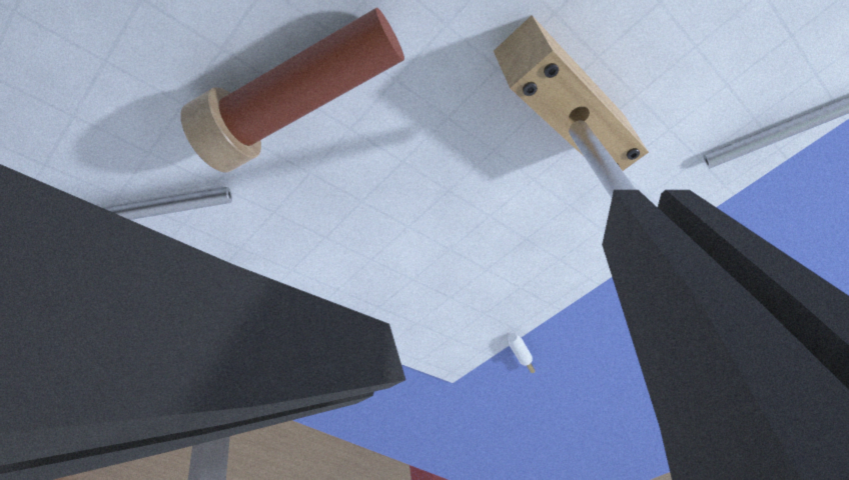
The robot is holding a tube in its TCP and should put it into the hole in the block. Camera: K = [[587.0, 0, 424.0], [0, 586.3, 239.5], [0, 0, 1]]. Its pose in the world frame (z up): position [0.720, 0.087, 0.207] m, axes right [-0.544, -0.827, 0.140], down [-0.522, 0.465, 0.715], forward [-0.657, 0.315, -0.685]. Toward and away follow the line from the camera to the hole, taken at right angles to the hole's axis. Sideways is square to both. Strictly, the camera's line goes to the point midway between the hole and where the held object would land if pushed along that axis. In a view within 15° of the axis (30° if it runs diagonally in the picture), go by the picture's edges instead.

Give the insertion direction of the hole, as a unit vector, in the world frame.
[0.00, 0.00, -1.00]
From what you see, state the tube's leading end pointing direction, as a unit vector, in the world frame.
[-0.26, 0.05, -0.96]
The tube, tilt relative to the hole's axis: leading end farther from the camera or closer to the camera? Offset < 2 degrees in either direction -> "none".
Farther
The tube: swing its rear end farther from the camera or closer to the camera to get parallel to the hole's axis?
Farther
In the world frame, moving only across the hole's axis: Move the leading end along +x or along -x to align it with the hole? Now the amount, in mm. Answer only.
1 mm -x
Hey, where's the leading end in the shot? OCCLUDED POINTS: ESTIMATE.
(578, 129)
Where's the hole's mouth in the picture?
(579, 115)
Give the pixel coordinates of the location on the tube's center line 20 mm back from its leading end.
(593, 151)
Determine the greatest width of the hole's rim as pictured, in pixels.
23
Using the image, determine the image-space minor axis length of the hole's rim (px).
16
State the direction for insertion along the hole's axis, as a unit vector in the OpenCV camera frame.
[-0.14, -0.72, 0.68]
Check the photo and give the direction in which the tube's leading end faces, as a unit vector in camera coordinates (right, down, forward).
[-0.04, -0.53, 0.85]
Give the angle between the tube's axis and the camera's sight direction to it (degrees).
26.8
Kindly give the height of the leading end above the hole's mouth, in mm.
8
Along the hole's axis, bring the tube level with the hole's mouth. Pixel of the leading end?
(572, 118)
